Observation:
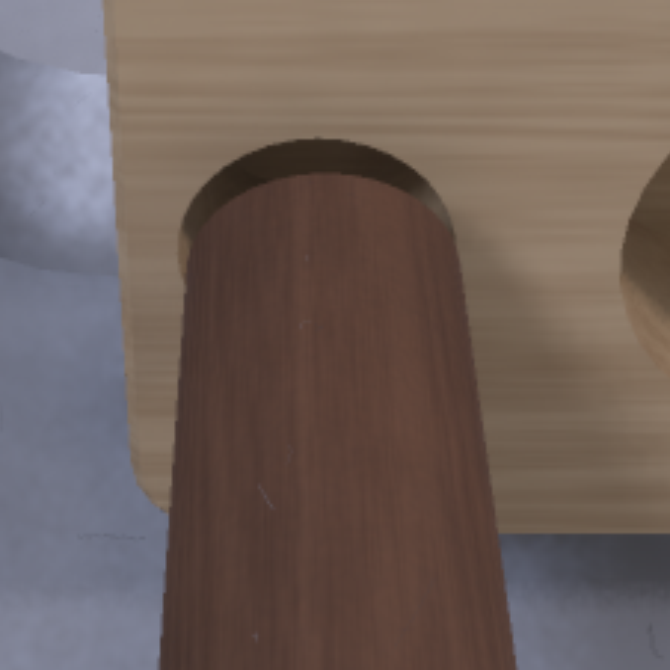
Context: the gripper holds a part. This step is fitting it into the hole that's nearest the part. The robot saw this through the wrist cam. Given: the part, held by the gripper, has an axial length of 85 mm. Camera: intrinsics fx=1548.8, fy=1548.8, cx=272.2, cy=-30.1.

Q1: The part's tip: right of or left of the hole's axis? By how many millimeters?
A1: right, 0.5 mm
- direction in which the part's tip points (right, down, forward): [0.00, -0.55, 0.84]
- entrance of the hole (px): (316, 253)
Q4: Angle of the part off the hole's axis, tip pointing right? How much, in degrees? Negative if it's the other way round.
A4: 0
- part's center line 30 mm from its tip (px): (332, 564)
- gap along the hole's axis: 6.4 mm
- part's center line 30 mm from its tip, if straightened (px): (334, 541)
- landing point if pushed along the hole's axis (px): (320, 219)
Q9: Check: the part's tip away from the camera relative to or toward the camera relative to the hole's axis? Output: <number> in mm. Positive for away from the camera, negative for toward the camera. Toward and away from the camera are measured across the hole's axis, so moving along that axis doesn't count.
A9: -3.9
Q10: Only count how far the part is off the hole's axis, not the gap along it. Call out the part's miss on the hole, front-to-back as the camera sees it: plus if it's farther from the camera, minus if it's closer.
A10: -3.9 mm
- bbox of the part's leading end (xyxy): [205, 176, 440, 347]
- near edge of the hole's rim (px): (311, 138)
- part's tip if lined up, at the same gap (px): (318, 299)
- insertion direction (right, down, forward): [0.00, -0.48, 0.88]
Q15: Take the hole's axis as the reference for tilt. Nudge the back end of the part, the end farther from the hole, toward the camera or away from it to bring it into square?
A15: Toward the camera
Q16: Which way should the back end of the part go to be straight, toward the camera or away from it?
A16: Toward the camera, by 5°.
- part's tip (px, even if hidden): (322, 265)
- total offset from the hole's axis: 3.9 mm
